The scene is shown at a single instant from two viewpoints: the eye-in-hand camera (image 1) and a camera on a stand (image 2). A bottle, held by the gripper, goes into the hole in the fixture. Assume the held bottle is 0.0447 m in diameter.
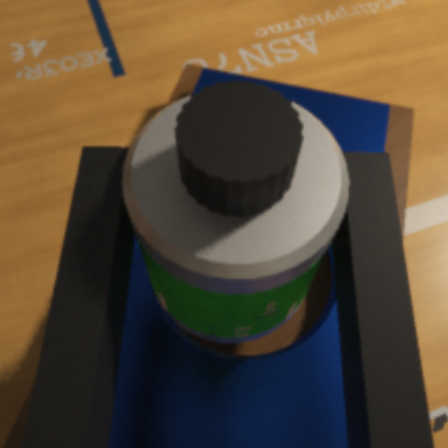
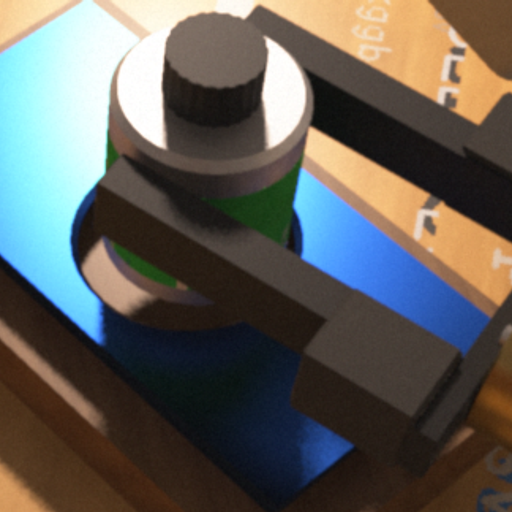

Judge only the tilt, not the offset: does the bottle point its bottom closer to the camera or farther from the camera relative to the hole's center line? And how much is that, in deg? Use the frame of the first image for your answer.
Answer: farther, 3 deg
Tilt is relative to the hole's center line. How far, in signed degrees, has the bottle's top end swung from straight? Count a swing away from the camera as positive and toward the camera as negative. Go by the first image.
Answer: -3°
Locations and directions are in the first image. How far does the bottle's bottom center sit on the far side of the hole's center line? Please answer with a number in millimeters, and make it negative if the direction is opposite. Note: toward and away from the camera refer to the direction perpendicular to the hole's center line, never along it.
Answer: -4.7
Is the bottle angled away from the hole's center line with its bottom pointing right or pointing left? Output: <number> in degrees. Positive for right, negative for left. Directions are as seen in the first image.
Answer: -1
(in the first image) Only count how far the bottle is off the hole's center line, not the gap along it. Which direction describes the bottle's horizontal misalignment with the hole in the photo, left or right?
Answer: Left
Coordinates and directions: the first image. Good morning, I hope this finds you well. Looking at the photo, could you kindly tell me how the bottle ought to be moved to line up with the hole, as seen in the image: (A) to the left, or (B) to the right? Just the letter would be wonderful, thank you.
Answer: B
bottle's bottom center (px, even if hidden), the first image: (230, 265)
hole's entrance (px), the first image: (244, 263)
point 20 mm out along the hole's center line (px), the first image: (247, 230)
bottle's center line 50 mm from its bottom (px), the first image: (236, 164)
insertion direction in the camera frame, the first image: [-0.01, 0.55, 0.84]
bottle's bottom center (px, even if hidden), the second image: (193, 235)
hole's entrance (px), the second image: (186, 237)
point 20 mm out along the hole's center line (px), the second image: (188, 182)
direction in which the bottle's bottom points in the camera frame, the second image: [-0.04, 0.52, 0.85]
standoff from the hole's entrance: 8.1 mm
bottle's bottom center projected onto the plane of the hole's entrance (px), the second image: (192, 257)
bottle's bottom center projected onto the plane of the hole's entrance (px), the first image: (229, 276)
